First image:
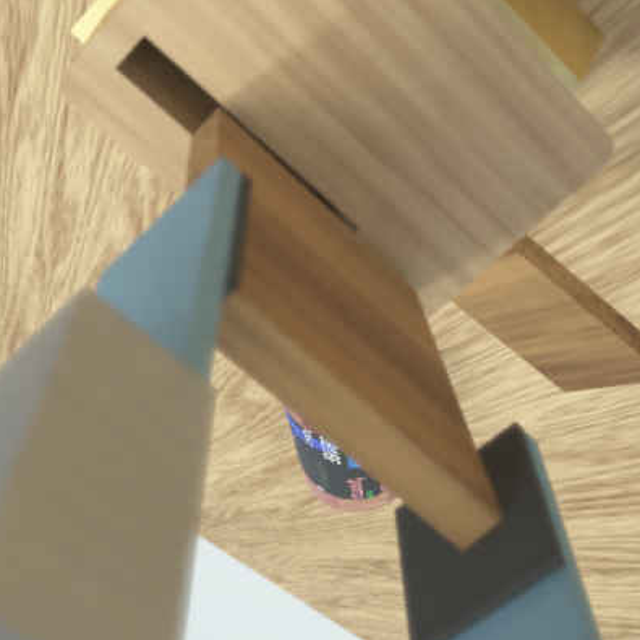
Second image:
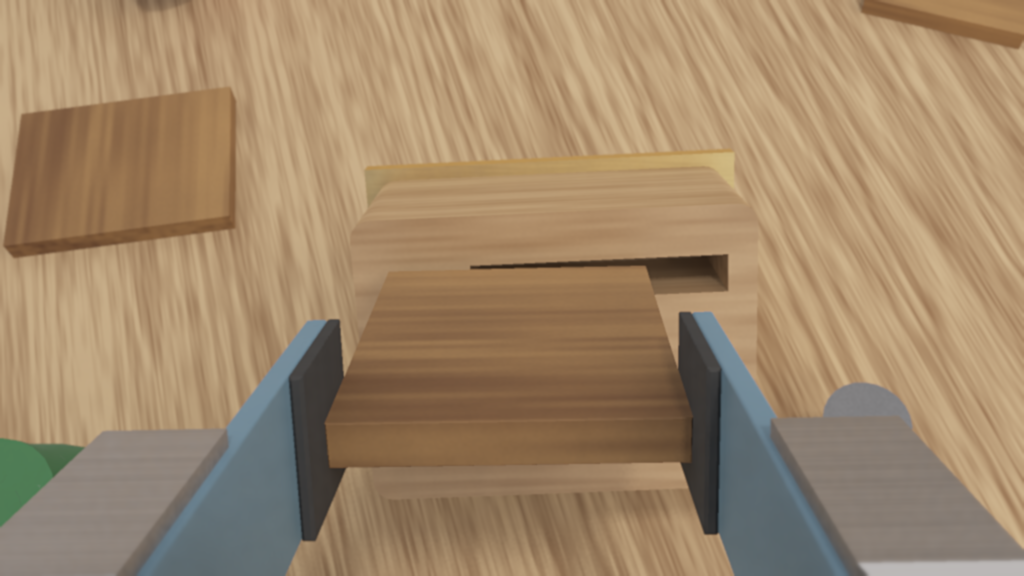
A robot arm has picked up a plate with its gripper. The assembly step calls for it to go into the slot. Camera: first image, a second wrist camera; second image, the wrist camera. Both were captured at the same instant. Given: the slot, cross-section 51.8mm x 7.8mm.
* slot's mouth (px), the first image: (242, 151)
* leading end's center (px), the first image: (308, 216)
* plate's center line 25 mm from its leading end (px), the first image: (319, 274)
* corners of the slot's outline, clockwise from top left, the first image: (144, 34), (359, 227), (330, 255), (114, 68)
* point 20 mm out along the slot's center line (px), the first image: (239, 193)
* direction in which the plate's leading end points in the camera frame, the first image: [-0.07, -0.43, 0.90]
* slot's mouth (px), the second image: (599, 278)
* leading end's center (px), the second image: (517, 285)
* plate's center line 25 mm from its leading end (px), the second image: (514, 331)
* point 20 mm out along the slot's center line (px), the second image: (605, 308)
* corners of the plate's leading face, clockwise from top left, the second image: (388, 271), (645, 265), (644, 298), (391, 304)
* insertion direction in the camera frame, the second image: [0.02, -0.29, 0.96]
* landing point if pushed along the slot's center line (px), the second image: (517, 281)
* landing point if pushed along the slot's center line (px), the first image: (308, 210)

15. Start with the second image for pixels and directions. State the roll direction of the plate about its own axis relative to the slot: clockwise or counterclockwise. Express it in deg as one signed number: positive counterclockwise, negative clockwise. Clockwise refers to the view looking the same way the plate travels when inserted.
-1

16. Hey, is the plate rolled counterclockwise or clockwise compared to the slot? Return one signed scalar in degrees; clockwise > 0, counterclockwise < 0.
+1

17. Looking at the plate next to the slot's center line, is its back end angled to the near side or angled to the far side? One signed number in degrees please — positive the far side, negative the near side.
+3

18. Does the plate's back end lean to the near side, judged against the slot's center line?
no

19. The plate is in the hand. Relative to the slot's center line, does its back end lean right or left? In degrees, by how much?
0°
